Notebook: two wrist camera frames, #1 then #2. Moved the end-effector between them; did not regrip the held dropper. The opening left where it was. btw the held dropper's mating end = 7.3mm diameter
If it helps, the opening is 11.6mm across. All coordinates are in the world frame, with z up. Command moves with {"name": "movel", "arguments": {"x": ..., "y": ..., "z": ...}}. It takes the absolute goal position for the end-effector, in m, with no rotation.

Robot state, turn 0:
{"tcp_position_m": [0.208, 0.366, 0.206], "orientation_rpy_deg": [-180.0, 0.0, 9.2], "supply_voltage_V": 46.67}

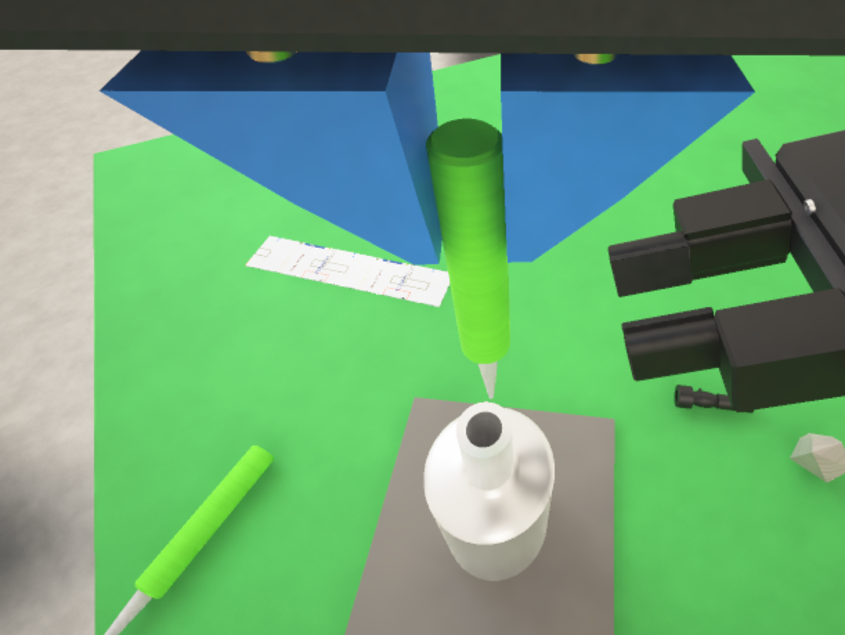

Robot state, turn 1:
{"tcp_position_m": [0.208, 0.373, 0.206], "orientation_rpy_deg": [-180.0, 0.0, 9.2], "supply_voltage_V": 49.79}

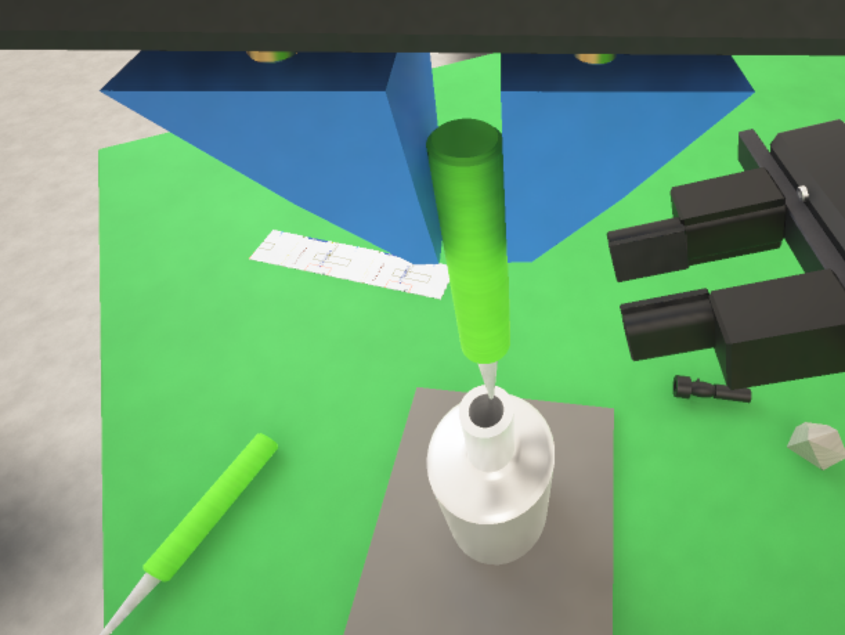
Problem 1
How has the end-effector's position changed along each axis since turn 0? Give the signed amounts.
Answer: [0.000, 0.007, 0.000]
